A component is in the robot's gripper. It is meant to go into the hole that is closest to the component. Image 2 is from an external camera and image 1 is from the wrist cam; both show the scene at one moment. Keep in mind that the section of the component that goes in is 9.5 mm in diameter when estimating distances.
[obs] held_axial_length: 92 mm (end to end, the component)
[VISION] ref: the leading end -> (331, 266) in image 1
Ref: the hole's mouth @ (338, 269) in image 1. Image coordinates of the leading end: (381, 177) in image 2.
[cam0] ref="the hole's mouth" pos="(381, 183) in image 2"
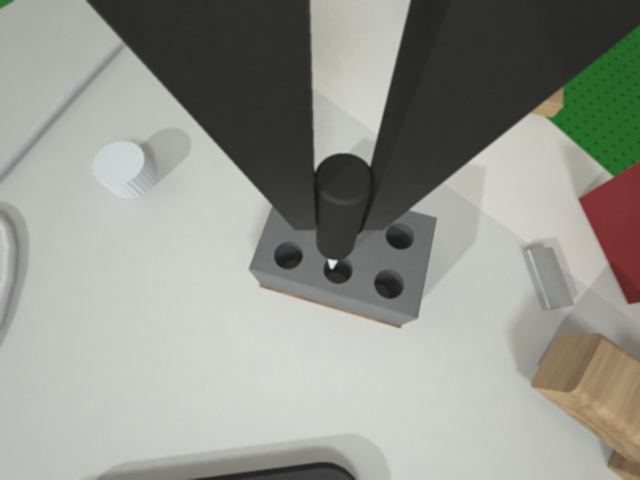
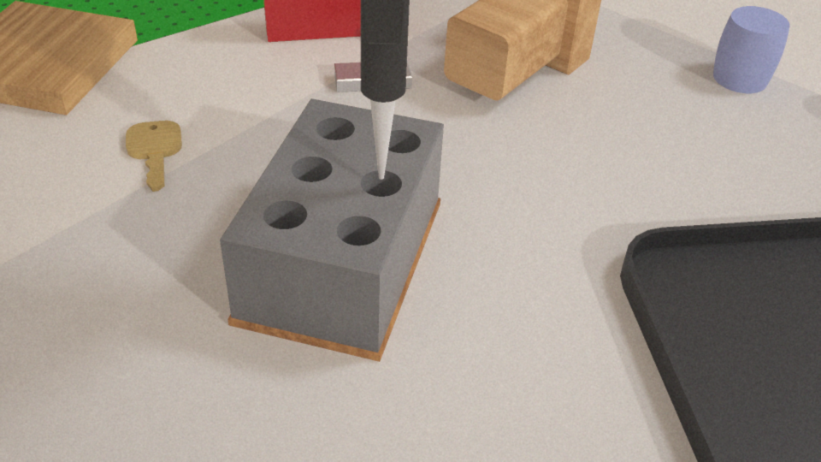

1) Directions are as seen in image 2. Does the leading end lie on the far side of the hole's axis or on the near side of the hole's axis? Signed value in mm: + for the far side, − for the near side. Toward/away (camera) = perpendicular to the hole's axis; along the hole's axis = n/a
-3.5
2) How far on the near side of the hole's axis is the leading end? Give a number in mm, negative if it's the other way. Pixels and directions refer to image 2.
3.5
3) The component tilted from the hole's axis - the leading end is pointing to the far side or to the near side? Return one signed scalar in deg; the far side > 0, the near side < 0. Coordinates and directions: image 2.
0
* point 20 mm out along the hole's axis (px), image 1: (340, 259)
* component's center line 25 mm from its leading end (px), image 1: (333, 252)
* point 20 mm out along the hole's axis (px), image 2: (382, 140)
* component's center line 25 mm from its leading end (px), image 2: (382, 122)
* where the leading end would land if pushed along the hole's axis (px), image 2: (381, 189)
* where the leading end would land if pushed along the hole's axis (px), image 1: (331, 269)
